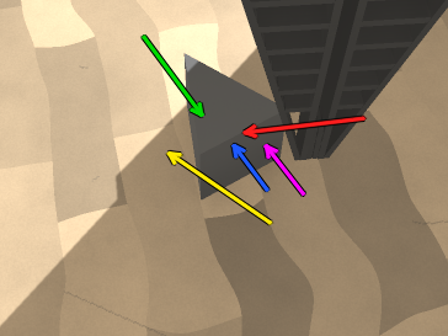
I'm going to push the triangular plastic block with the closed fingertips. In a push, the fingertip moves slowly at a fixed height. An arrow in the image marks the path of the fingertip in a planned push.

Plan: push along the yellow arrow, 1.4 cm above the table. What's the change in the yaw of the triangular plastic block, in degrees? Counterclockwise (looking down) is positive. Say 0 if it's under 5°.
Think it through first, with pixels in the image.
The push goes from [270, 222] to [169, 153].
In the image, it goes mostly left.
The center of mass is at [222, 129]. Projected to the push's height, it's at [222, 134].
The push's line passes below the center of mass.
Pushing left, below the center of mass, turns it clockwise.
Answer: -52
